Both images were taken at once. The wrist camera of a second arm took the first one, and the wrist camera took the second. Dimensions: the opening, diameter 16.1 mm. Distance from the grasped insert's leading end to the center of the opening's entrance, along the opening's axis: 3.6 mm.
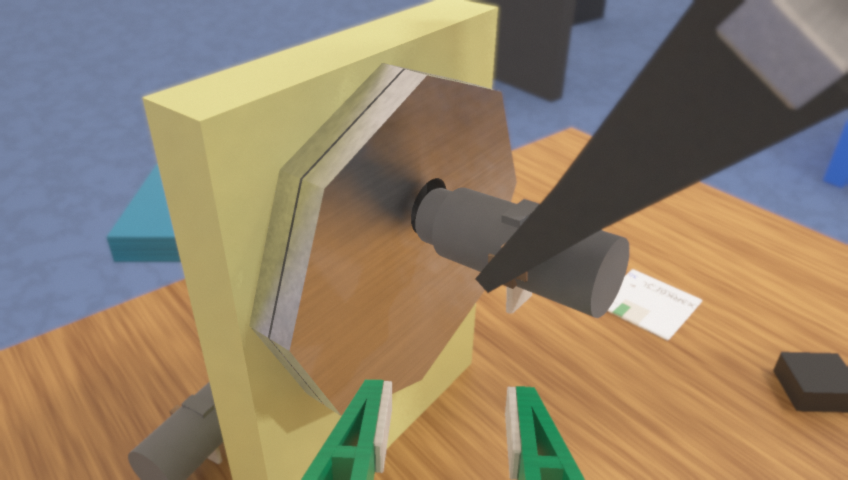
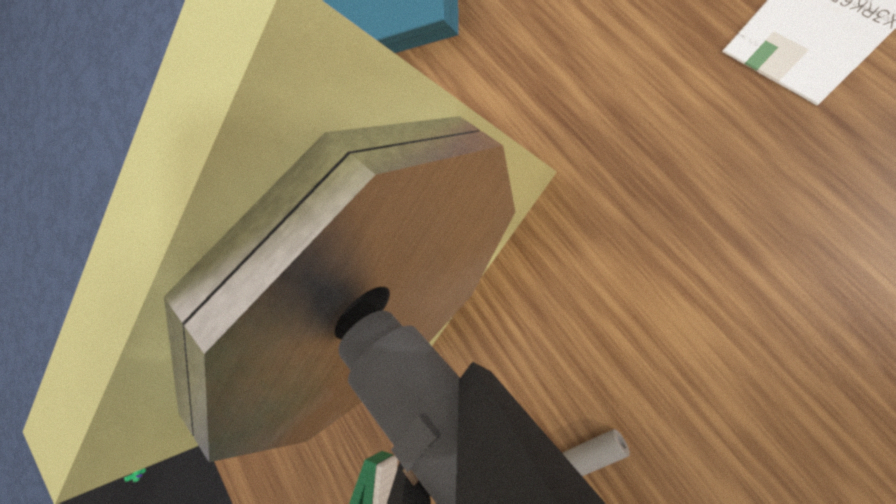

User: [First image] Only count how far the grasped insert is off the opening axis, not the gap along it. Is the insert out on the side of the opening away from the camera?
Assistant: No
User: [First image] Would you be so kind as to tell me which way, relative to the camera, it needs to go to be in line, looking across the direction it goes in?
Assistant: Away from the camera
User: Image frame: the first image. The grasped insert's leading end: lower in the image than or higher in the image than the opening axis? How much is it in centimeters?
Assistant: 0.18 cm lower
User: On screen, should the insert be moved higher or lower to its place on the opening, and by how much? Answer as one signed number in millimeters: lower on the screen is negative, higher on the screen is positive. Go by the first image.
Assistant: +1.8 mm
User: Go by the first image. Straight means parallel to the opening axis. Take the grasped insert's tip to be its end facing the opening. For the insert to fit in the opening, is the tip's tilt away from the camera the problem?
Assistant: Yes
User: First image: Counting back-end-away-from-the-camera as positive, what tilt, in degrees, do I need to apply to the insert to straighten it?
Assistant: 4 degrees
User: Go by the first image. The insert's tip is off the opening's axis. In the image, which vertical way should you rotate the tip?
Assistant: Up
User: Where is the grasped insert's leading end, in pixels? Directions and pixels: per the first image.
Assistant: (432, 214)
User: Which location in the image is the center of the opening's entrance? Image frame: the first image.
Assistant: (429, 206)
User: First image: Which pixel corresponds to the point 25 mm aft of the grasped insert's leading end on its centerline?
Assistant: (508, 241)
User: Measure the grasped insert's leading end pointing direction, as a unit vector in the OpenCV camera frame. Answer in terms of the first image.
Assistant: [-0.78, -0.30, 0.55]
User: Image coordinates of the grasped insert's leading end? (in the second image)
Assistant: (365, 333)
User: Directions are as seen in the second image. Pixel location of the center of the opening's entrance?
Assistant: (363, 313)
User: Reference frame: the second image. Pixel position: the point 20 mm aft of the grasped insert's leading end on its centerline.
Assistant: (416, 396)
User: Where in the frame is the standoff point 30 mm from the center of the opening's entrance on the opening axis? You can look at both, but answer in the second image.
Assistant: (449, 403)
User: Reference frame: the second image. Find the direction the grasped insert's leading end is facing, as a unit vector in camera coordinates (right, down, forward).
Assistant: [-0.66, -0.62, 0.42]
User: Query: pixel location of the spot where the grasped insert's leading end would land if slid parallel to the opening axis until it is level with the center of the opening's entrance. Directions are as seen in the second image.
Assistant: (356, 323)
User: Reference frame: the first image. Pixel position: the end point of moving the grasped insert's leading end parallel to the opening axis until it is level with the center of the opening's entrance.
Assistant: (422, 210)
